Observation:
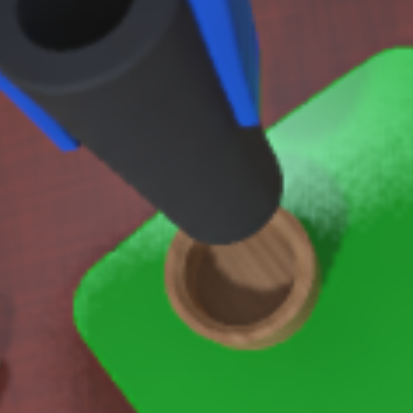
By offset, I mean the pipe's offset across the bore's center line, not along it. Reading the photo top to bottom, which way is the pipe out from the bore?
Toward the top

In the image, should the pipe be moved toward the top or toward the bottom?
Bottom
